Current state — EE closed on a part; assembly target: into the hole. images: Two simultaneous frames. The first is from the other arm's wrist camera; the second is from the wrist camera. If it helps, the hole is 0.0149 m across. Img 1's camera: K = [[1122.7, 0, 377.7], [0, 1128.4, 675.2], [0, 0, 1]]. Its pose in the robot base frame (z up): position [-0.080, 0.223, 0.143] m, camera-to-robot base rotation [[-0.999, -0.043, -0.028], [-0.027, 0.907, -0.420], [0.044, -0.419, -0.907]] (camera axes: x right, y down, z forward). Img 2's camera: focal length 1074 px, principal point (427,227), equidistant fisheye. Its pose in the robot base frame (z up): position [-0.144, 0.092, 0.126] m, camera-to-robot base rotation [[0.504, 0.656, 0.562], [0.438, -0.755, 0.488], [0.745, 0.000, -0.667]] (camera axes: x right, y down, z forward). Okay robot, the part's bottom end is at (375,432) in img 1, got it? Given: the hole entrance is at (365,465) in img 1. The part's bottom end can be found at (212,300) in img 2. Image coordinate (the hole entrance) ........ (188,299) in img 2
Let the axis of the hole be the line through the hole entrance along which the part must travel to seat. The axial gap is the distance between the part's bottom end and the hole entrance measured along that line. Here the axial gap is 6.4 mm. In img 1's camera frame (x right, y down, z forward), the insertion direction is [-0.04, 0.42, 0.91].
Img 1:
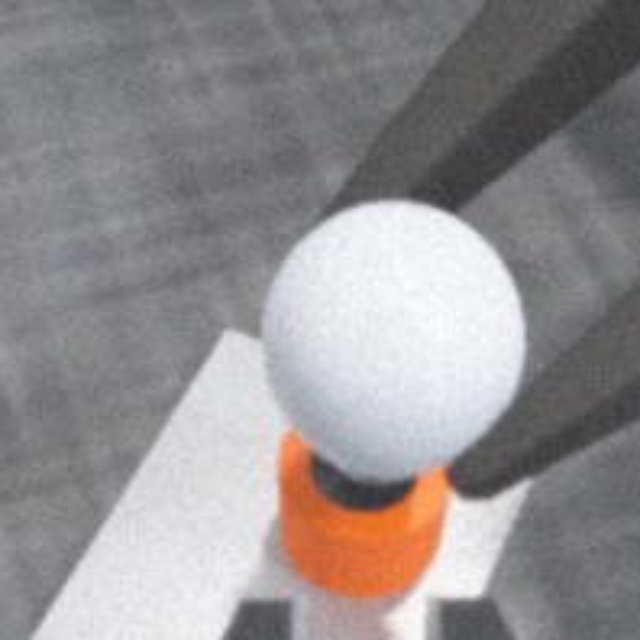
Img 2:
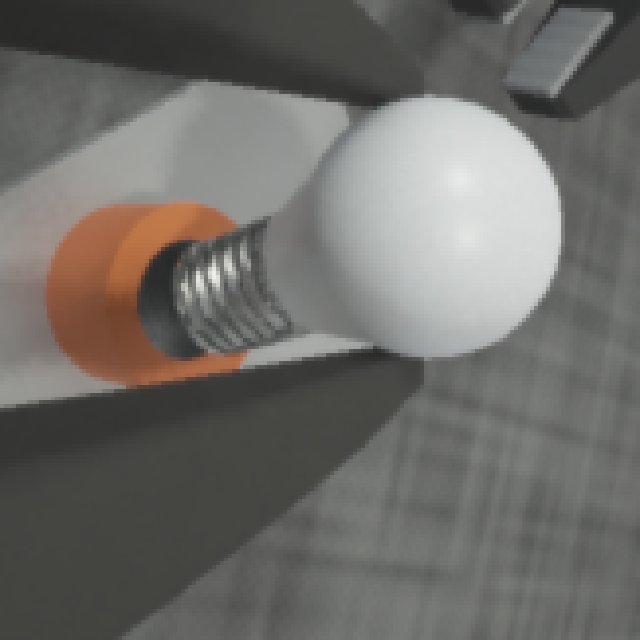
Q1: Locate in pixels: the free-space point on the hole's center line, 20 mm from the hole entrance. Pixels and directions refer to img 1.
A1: (371,363)
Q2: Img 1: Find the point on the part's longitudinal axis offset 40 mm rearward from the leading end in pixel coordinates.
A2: (399,305)
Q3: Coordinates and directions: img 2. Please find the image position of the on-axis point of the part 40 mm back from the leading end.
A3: (516,199)
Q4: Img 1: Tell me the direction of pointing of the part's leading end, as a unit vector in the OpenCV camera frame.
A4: [-0.06, 0.08, 1.00]
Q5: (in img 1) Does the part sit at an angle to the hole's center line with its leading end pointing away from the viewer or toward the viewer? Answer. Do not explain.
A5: away
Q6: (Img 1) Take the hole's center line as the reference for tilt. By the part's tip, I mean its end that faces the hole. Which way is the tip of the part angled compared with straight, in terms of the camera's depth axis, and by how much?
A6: Away from the camera, 20°
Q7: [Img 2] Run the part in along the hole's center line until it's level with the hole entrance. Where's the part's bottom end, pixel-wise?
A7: (180,297)
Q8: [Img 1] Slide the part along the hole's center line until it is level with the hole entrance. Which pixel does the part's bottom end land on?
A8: (373,462)
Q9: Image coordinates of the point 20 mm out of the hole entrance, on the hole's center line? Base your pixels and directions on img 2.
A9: (297,309)
